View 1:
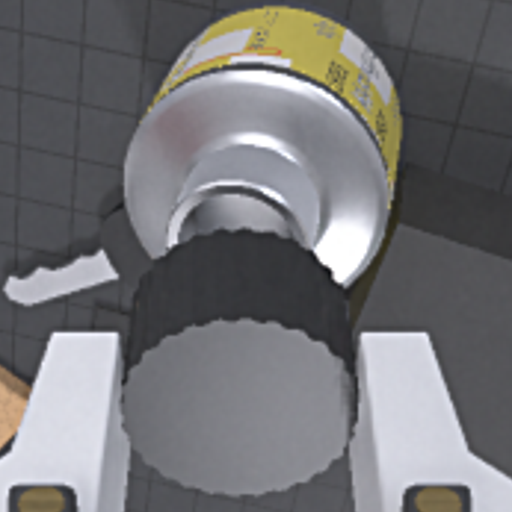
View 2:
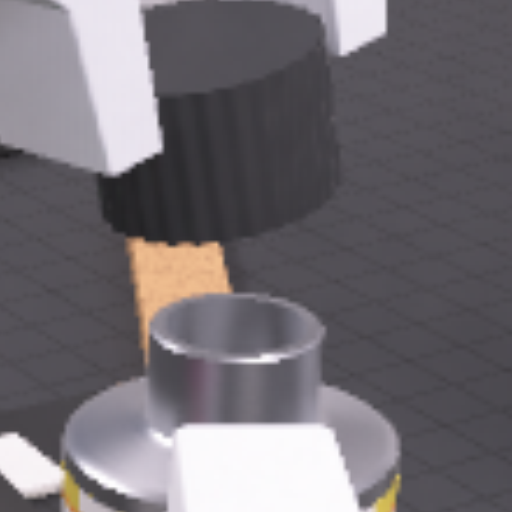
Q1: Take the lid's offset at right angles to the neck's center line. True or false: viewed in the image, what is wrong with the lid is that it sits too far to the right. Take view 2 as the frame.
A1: False
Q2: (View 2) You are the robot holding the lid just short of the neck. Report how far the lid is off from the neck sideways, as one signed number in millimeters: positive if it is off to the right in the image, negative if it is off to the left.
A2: -2.7 mm
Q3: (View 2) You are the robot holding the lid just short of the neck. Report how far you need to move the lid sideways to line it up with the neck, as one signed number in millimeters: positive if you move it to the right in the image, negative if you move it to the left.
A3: +2.7 mm
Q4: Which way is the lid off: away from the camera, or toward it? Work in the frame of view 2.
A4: toward
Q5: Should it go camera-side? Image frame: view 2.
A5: No.
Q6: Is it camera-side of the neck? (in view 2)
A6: Yes.
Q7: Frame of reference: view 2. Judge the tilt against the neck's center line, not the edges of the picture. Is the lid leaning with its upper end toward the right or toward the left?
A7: Its upper end is leaning toward the left.
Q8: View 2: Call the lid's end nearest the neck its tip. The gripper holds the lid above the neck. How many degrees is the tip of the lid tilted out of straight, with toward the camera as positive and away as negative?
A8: -4°
